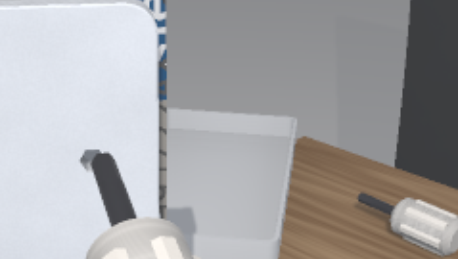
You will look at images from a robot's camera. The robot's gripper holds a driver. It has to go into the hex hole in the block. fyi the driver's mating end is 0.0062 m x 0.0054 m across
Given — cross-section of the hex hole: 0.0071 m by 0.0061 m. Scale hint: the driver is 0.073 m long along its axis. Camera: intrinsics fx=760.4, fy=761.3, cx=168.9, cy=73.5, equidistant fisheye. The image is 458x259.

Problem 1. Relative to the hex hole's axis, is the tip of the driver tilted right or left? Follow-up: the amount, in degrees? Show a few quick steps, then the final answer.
Tip at (102, 160)
30 mm back along its center line: (132, 245)
If it were straight, that would be at (103, 219)
The difference has a component of 29.8 px right
At about 4.65 px/mm, that's 29.8 / 4.65 = 6.4 mm
Its tail end leans asin(6.4 / 30) = 12° that way, so its tip points left
Answer: 12° left

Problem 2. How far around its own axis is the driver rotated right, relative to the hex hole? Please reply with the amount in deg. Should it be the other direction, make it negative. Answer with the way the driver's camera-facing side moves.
-1

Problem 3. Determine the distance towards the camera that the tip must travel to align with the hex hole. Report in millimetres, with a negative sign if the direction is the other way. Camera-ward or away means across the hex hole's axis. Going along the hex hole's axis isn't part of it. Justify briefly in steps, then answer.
Tip at (102, 160), hex hole at (92, 161)
Gap along the axis ≈ 11.7 mm
Pushed straight in, it lands at (102, 142)
Its miss has a component of 19.0 px closer to the camera
Scale that way ≈ 3.48 px/mm
Offset = 19.0 / 3.48 = 5.5 mm
Answer: -5.5

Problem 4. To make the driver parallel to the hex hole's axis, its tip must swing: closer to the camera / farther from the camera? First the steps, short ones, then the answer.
Tip at (102, 160)
30 mm back along its center line: (132, 245)
If it were straight, that would be at (103, 219)
The difference has a component of 30.3 px farther from the camera
At about 4.02 px/mm, that's 30.3 / 4.02 = 7.5 mm
Its tail end leans asin(7.5 / 30) = 14° that way, so its tip points closer to the camera
Answer: farther
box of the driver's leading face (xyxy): [90, 151, 113, 169]
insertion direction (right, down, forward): [-0.09, -0.31, 0.95]
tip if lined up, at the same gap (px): (92, 180)
